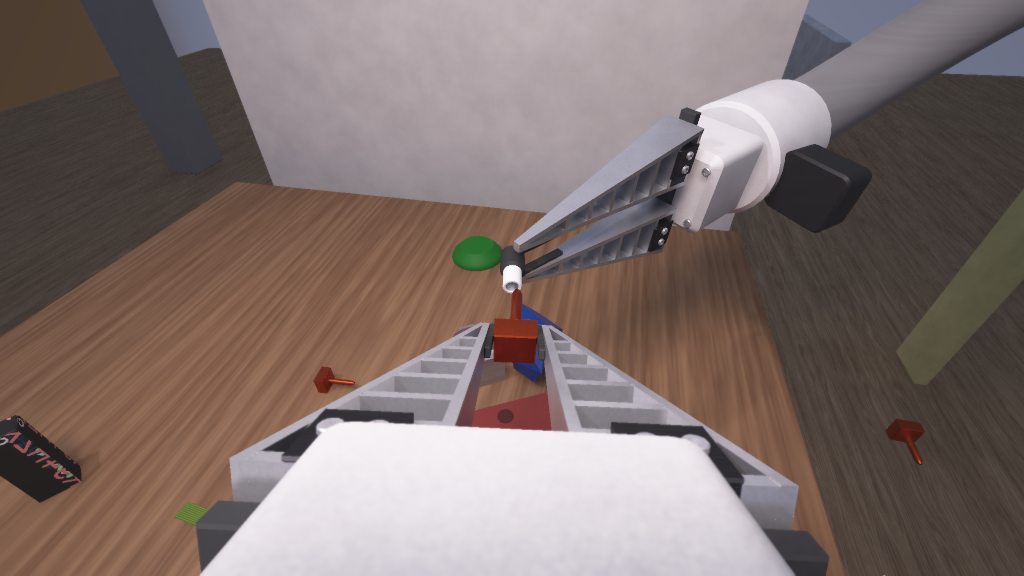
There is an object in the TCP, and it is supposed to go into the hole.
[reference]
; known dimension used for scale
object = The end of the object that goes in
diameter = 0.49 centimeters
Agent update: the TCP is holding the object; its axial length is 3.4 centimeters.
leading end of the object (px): (517, 290)

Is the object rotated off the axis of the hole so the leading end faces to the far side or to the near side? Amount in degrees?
1° to the near side

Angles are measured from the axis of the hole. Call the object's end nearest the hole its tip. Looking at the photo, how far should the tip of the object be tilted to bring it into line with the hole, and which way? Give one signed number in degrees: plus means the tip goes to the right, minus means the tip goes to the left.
-2°

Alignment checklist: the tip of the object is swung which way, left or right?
right
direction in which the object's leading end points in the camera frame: [0.04, -0.69, 0.72]
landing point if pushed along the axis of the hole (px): (517, 290)
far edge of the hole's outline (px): (512, 291)

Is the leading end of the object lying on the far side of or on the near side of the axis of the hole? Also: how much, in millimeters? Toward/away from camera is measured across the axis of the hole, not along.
1.8 mm to the far side

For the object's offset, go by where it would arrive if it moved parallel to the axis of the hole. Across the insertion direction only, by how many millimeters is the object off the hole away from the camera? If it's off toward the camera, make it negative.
+1.8 mm

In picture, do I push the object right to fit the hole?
No
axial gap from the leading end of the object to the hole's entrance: 0.1 mm
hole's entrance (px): (512, 287)
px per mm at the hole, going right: 2.3
